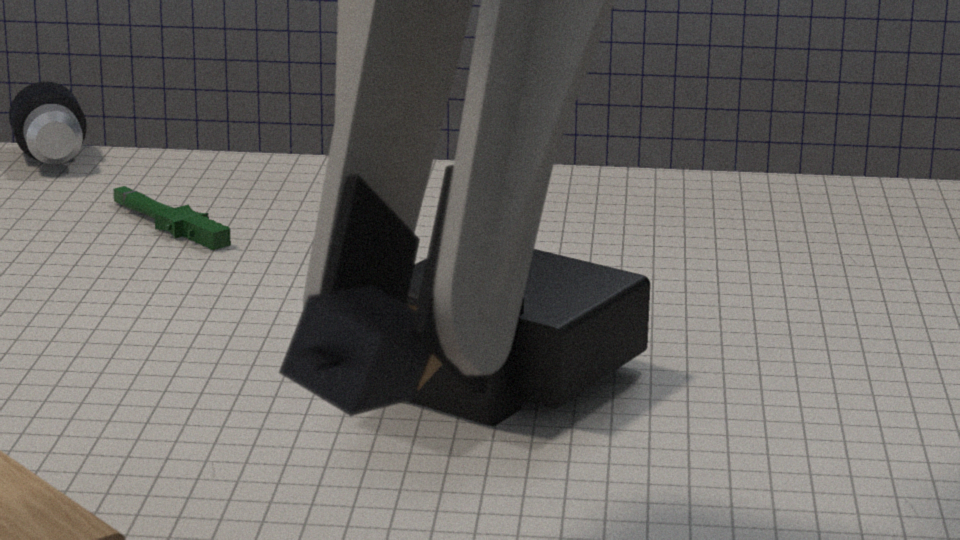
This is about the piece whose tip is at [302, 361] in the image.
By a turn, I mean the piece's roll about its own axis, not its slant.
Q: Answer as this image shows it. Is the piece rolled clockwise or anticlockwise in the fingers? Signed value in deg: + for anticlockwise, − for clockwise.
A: -30
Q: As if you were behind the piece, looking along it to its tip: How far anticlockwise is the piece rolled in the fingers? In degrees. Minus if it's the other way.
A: 30
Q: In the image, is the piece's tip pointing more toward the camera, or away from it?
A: toward
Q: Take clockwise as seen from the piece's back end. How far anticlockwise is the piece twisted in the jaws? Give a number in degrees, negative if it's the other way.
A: 30
